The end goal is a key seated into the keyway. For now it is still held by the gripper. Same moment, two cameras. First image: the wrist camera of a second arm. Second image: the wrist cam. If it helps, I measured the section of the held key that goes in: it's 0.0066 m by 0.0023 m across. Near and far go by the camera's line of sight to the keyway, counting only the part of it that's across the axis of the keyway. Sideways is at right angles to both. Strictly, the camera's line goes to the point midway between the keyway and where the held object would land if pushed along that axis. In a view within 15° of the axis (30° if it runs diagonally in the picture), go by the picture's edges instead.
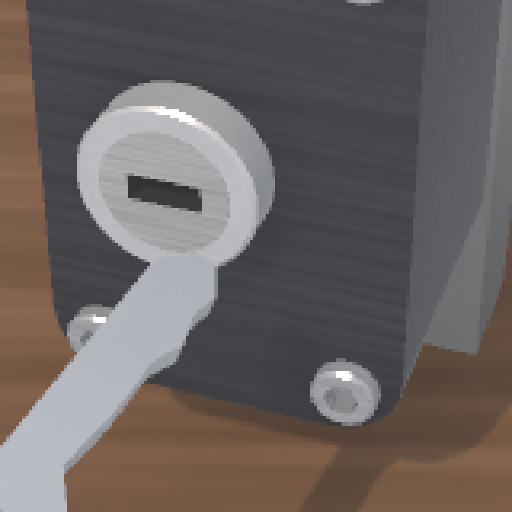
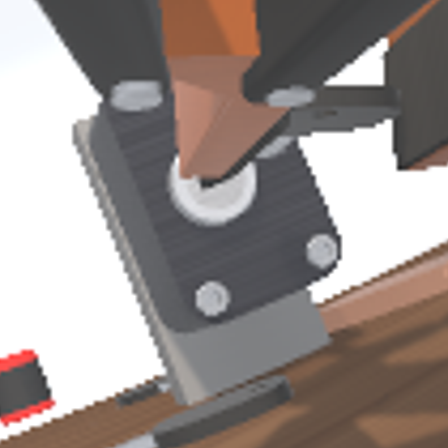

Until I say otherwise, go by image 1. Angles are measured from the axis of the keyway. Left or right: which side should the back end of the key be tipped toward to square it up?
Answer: Right
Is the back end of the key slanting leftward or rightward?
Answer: It slants leftward.
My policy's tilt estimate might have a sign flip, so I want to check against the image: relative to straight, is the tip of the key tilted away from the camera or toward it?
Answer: The tip is tilted toward the camera.
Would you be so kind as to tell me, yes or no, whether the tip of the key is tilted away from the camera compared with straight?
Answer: No
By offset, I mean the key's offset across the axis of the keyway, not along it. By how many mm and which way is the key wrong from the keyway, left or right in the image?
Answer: 6.3 mm right
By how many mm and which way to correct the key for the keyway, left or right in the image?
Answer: 6.3 mm left
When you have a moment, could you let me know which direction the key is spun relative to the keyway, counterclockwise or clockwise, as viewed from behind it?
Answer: Clockwise
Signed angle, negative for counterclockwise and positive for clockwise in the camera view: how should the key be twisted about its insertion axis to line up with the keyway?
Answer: -20°
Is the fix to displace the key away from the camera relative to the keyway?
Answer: Yes
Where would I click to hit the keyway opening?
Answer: (164, 193)
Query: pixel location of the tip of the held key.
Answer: (202, 267)
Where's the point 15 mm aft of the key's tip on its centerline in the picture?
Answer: (111, 384)
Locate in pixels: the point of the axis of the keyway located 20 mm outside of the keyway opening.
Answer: (65, 327)
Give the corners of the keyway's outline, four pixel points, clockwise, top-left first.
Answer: (127, 173), (200, 188), (201, 213), (128, 198)
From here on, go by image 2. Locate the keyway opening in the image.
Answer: (215, 178)
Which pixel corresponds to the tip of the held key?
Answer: (258, 152)
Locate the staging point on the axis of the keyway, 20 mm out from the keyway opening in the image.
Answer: (238, 154)
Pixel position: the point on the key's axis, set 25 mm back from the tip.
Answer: (286, 131)
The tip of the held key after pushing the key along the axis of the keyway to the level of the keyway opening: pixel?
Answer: (246, 163)
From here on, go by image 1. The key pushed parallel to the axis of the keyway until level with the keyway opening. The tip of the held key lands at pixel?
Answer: (242, 205)
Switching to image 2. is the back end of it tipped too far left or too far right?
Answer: left
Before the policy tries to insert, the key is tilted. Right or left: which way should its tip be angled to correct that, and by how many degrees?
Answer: Left, 4 degrees
